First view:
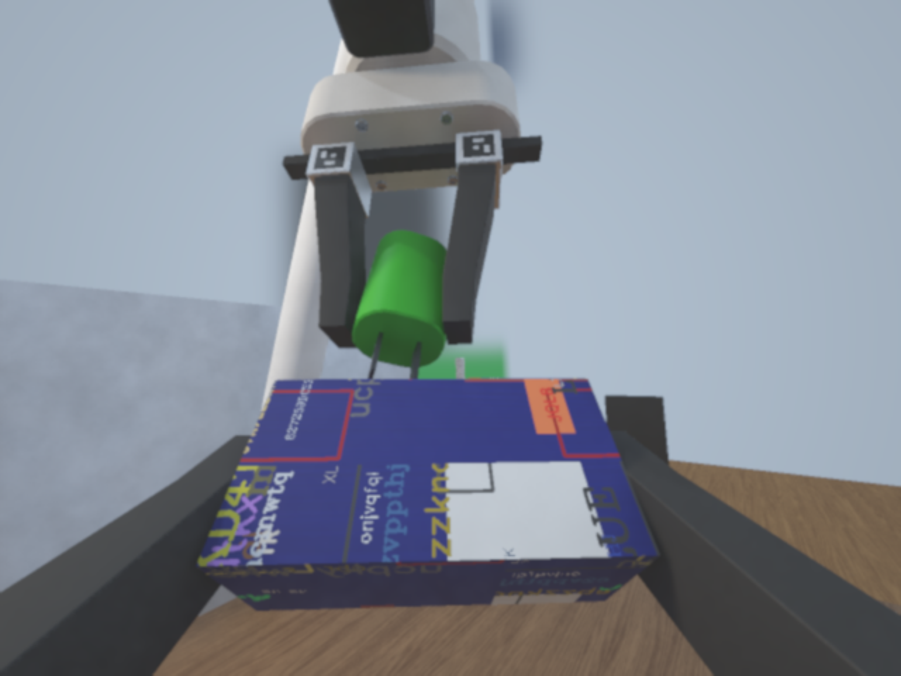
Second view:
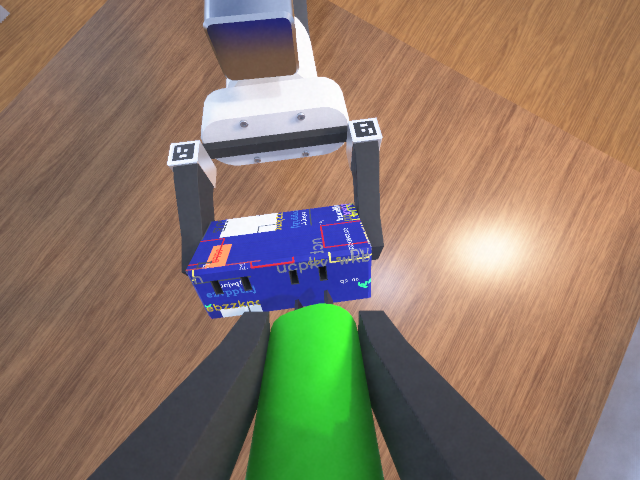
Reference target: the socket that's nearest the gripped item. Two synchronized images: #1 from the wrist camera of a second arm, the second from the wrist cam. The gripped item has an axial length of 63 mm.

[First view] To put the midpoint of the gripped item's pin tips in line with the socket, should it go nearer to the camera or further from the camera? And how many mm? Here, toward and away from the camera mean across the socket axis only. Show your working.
The first view: tip at (392, 380), socket at (392, 399)
The second view: tip at (314, 299), socket at (308, 275)
Let g be the gap along the axis, d the offset away from the first view's camera, and s the offset to the right in the first view
s ≈ -0.7 mm
In the first view it looks 5.3 mm out along the axis: 0.79 g - 0.61 d = 5.3
In the second view it looks 9.9 mm out along the axis: 0.68 g + 0.72 d + 0.16 s = 9.9
Solving: g = 10.1 mm, d = 4.4 mm
Final answer: Nearer, 4.4 mm
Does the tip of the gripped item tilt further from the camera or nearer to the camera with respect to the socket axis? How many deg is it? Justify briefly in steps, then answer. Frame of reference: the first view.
Tip at (392, 380)
50 mm back along its center line: (409, 278)
If it were straight, that would be at (402, 284)
The difference has a component of 7.6 px nearer to the camera
At about 2.09 px/mm, that's 7.6 / 2.09 = 3.6 mm
Its rear end leans asin(3.6 / 50) = 4° that way, so its tip points further from the camera
Final answer: Further, 4°
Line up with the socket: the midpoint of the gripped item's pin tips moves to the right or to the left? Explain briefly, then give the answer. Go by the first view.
Tip at (392, 380), socket at (392, 399)
Gap along the axis ≈ 10.0 mm
Pushed straight in, it lands at (389, 408)
Its miss has a component of 2.4 px to the left
Scale that way ≈ 3.69 px/mm
Offset = 2.4 / 3.69 = 0.7 mm
Final answer: Right
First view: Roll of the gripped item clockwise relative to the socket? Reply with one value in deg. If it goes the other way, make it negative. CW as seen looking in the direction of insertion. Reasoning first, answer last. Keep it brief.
Across its tip, its midline runs from (368, 375) to (415, 385)
Matched to the socket, that would run from (368, 379) to (415, 381)
So it's rolled about 17° anticlockwise
Final answer: -17
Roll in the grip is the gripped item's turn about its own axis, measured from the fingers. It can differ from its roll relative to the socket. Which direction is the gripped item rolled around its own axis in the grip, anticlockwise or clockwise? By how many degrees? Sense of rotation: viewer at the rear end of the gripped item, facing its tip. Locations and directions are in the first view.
Anticlockwise, 23°
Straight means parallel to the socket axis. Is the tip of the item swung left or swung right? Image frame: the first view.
It's swung left.
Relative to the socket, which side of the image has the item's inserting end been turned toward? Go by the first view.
Left
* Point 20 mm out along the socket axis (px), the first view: (398, 347)
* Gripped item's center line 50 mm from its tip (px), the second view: (314, 447)
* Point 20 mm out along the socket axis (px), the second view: (311, 312)
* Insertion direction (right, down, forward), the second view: [-0.08, -0.55, 0.83]
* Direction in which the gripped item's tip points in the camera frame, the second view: [-0.02, -0.50, 0.86]
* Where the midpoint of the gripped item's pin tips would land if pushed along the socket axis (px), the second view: (312, 282)
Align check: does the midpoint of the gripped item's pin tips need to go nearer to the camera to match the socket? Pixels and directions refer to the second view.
Yes
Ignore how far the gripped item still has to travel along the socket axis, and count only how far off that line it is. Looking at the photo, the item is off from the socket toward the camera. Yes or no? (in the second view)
No
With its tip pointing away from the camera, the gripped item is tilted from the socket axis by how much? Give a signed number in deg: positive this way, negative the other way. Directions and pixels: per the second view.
4
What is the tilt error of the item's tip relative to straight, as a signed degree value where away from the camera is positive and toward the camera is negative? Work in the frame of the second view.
+4°
